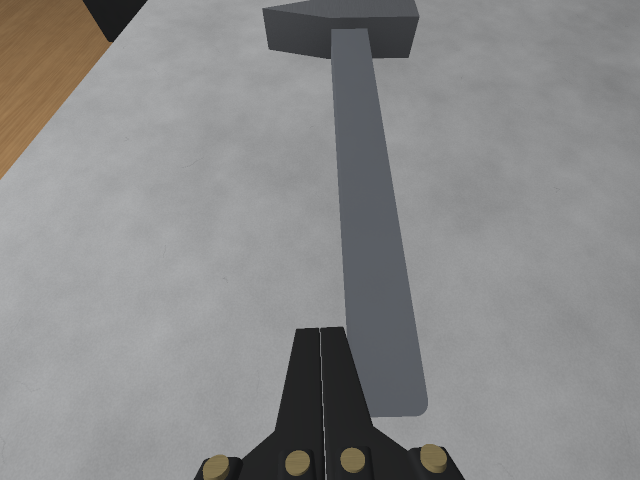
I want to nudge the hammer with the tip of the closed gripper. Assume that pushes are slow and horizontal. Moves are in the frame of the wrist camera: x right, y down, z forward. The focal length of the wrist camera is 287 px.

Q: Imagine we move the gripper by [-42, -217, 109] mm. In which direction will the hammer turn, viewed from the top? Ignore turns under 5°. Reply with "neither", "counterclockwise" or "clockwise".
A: clockwise
